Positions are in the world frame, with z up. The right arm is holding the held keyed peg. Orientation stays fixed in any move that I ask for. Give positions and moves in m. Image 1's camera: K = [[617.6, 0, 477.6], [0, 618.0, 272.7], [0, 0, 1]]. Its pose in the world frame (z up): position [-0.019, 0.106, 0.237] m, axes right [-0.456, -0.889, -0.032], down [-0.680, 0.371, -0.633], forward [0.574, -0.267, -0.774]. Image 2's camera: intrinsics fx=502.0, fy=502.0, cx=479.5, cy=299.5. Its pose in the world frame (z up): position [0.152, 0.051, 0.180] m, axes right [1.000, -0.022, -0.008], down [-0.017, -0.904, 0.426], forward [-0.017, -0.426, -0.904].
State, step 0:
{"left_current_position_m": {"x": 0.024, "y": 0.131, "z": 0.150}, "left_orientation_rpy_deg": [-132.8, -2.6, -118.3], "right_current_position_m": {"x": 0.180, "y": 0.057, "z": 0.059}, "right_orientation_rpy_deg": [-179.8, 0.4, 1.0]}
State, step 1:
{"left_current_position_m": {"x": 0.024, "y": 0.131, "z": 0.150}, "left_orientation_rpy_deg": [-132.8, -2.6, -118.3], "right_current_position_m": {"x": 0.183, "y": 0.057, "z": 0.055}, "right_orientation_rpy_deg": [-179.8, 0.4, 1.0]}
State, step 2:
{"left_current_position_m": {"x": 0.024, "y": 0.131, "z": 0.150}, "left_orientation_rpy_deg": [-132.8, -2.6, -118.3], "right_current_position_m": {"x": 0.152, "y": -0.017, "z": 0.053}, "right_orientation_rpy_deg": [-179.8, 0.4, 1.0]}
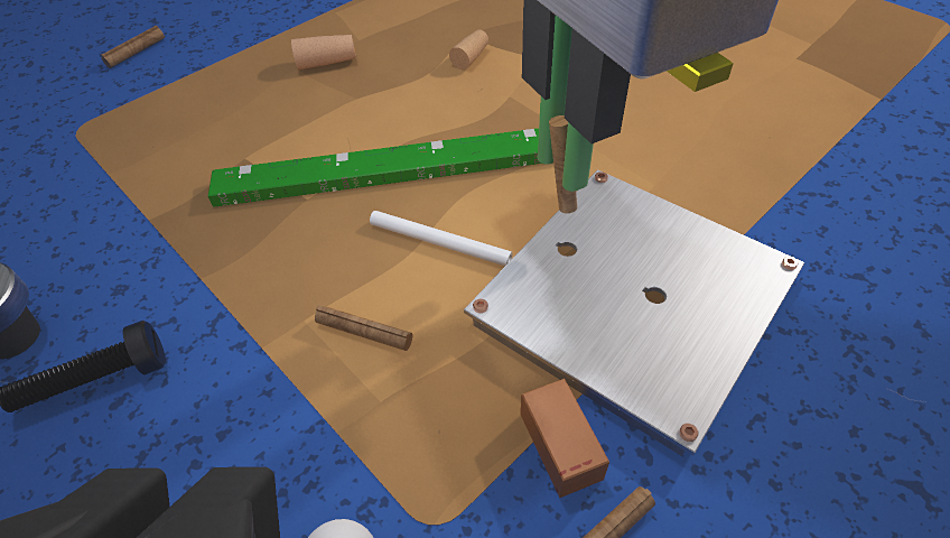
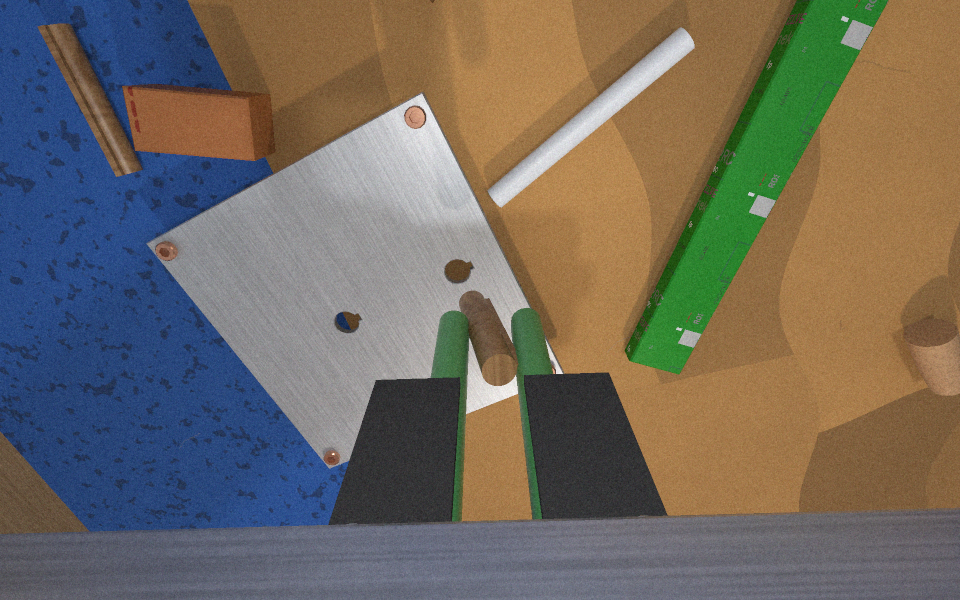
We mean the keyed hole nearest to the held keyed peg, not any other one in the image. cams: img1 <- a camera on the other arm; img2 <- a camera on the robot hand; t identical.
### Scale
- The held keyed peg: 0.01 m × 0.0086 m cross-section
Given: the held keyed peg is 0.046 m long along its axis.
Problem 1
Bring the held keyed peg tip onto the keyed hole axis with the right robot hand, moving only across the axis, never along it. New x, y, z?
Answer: {"x": 0.146, "y": -0.015, "z": 0.053}
